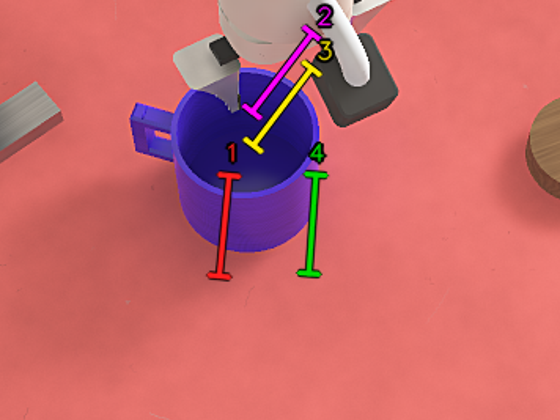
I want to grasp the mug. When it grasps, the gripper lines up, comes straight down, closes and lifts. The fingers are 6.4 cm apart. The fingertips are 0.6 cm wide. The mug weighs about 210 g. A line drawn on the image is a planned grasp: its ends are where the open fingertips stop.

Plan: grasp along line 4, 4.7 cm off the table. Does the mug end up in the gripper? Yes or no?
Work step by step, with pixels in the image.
Open fingertips: [308, 273] and [315, 174]
Way in: a finger hits the mug at [312, 151].
Answer: No
